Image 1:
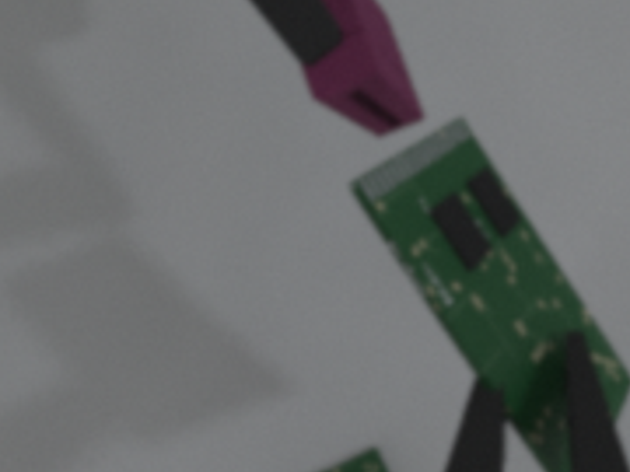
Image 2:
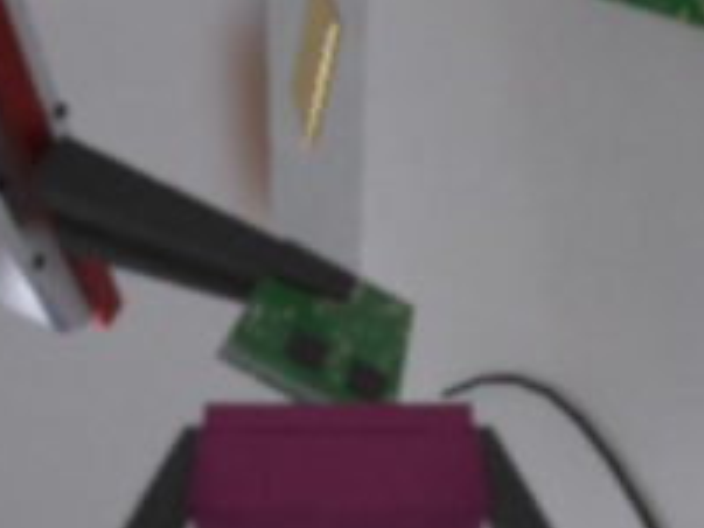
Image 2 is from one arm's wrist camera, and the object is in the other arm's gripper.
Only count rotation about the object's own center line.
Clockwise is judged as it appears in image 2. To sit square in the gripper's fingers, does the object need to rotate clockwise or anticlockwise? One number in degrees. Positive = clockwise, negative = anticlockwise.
-23
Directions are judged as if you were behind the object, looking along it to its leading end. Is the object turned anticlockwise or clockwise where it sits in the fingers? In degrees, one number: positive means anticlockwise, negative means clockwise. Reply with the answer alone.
23
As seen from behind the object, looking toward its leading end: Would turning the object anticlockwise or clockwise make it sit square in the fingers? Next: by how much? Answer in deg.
clockwise, 23°
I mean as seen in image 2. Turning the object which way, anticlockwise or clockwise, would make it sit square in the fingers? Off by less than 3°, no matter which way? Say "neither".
anticlockwise
